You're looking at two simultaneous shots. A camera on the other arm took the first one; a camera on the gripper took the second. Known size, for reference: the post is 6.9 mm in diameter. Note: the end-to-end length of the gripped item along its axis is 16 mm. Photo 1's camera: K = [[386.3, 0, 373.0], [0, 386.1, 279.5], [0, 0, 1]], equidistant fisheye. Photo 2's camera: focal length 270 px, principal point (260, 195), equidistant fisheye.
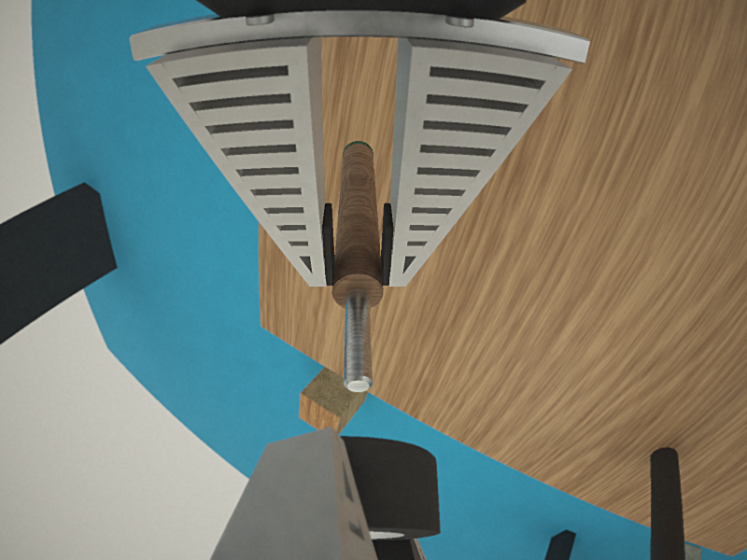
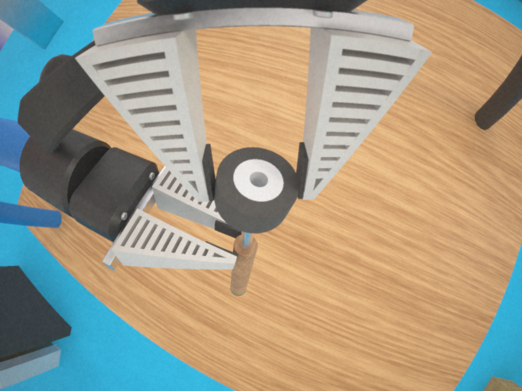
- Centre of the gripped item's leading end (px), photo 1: (353, 461)
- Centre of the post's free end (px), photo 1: (358, 386)
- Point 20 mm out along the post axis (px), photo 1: (359, 466)
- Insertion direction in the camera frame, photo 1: [-0.03, -0.67, 0.74]
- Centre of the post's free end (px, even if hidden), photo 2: (250, 219)
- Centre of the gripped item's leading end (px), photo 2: (251, 199)
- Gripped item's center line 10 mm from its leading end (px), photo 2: (256, 187)
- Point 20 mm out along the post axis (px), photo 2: (254, 196)
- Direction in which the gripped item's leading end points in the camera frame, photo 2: [-0.20, 0.51, 0.83]
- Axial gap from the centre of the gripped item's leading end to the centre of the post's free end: 19 mm
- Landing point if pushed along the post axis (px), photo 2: (248, 220)
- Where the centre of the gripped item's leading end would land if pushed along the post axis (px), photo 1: (353, 385)

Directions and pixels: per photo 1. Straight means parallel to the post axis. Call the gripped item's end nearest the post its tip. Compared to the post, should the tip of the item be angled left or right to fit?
Left.

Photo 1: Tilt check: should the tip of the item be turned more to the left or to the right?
left

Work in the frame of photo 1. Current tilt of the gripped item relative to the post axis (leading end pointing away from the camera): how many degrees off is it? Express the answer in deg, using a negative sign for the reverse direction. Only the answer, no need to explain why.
-6

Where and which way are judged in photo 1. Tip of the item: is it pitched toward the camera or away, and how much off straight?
Toward, 6°
